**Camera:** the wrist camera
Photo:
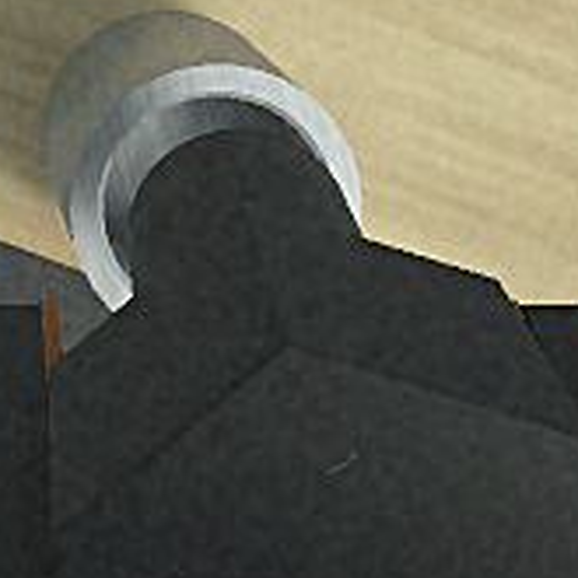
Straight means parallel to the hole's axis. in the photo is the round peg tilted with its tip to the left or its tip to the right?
right
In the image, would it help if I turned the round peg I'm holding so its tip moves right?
No
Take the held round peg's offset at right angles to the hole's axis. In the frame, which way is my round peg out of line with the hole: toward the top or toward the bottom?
top
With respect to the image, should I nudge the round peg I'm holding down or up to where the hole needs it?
down
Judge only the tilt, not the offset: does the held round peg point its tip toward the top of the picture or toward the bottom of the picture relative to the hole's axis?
Up
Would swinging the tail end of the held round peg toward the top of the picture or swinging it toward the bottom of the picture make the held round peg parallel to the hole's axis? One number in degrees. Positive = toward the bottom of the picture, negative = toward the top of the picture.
-3
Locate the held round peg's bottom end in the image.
(239, 237)
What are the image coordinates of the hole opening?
(216, 208)
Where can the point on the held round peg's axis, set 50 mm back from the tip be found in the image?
(309, 486)
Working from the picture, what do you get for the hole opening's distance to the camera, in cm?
20.3 cm
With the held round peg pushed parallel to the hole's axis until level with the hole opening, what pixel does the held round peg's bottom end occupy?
(211, 197)
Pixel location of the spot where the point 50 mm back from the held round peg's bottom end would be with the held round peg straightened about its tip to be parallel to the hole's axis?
(382, 442)
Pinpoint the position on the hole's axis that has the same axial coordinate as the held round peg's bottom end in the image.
(244, 249)
